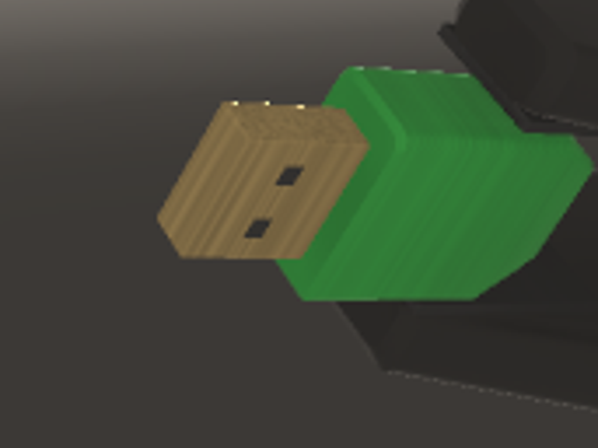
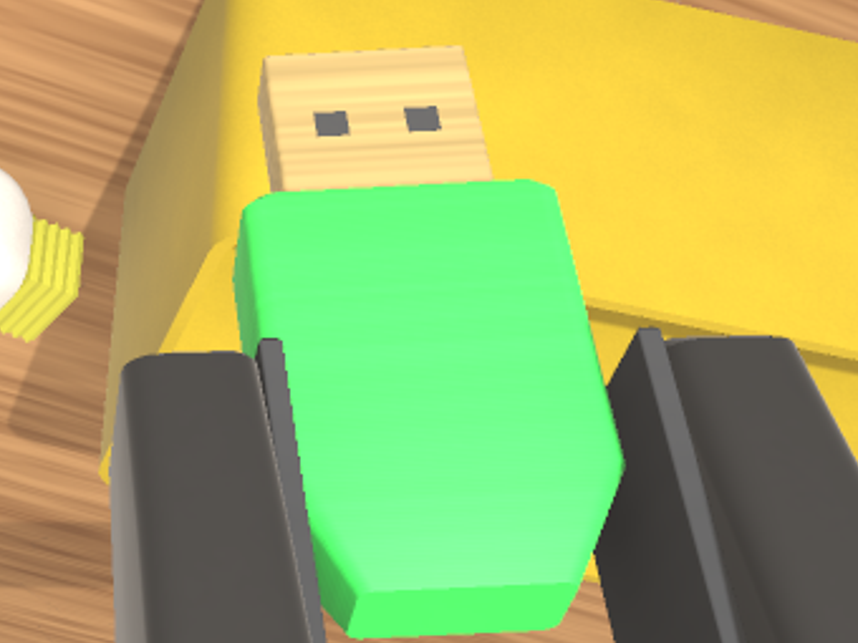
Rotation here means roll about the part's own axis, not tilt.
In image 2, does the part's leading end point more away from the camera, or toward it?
away

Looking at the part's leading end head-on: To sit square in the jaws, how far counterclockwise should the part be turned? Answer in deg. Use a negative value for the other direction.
2.3

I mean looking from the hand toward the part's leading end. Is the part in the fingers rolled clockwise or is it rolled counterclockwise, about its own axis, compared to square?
counterclockwise
